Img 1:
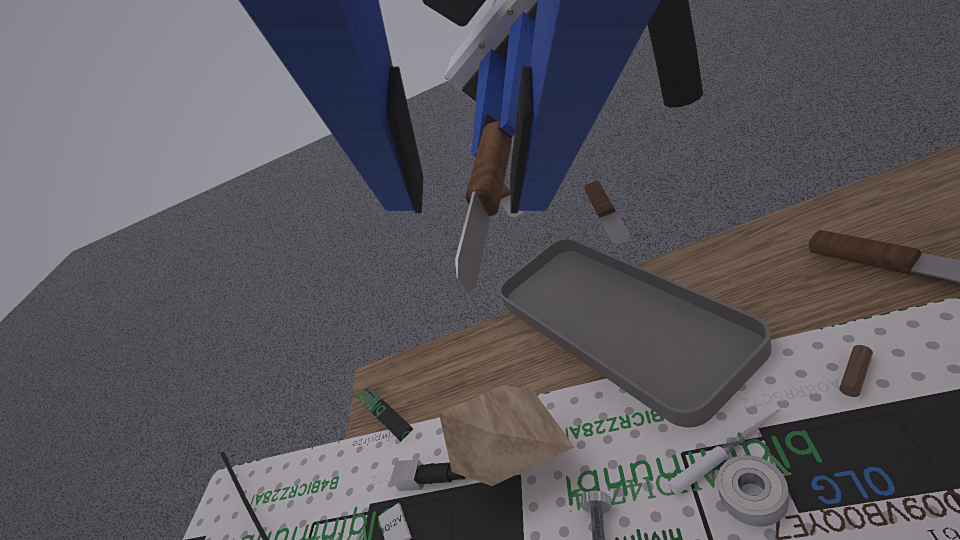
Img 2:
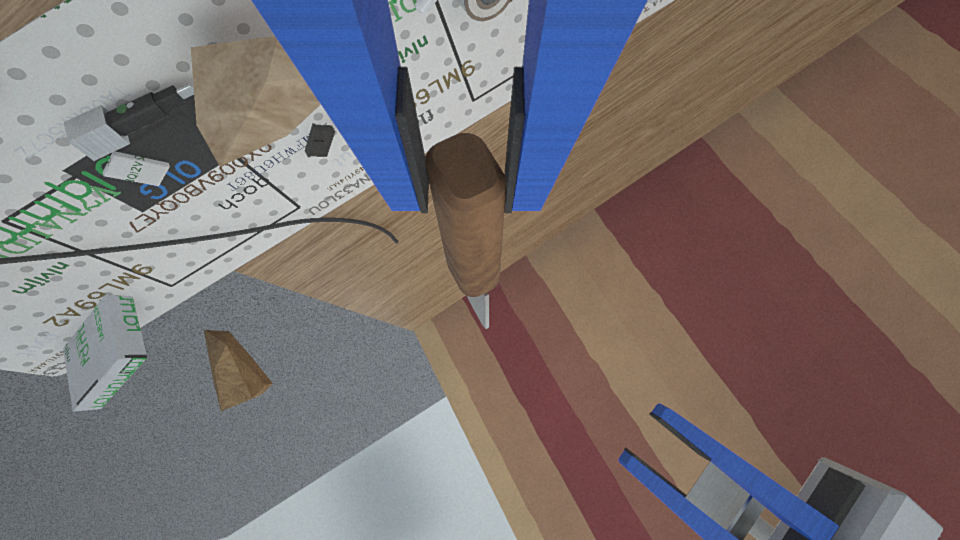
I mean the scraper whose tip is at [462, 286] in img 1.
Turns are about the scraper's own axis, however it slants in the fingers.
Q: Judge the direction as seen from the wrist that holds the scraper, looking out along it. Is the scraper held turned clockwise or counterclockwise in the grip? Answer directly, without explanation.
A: counterclockwise
